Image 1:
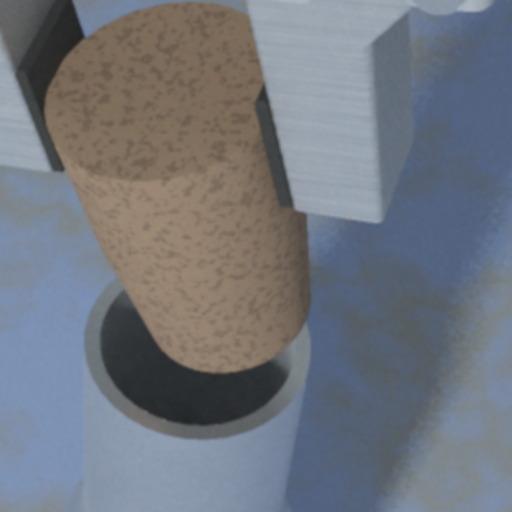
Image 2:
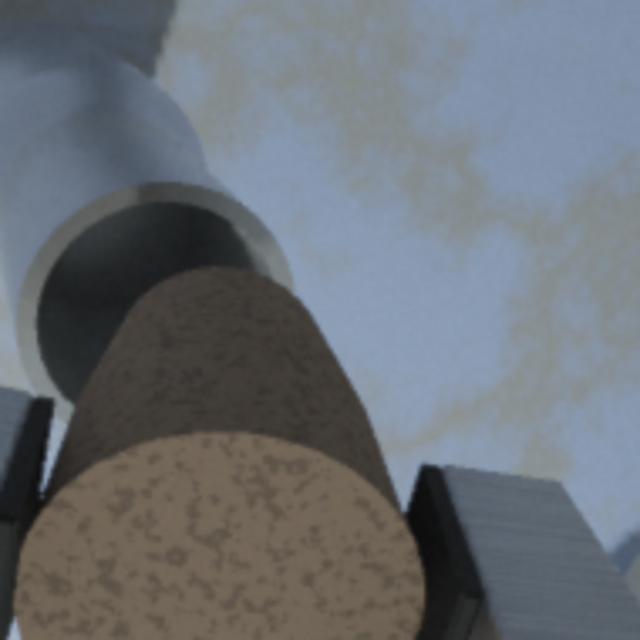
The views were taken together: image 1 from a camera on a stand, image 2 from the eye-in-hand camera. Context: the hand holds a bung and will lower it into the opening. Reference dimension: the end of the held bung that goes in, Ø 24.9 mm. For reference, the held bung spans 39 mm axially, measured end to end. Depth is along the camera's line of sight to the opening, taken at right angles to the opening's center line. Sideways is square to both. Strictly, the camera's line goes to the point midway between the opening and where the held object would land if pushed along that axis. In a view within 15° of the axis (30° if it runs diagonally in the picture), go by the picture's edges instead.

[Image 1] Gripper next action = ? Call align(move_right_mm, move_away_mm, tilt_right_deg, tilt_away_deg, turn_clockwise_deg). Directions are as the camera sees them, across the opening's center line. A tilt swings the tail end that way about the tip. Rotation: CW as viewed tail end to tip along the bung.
align(-3.5, 1.3, 14, 0, 0)
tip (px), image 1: (229, 304)
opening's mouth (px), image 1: (197, 342)
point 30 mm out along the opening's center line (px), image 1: (210, 197)
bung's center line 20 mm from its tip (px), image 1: (197, 201)
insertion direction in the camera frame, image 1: [0.01, 0.61, 0.79]
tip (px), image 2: (219, 369)
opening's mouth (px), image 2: (159, 321)
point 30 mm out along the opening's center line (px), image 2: (234, 452)
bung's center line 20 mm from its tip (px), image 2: (219, 470)
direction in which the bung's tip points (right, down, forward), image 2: [0.01, -0.29, 0.96]
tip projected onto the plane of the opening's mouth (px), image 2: (193, 328)
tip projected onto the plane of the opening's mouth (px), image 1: (223, 353)

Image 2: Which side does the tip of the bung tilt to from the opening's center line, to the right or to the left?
right
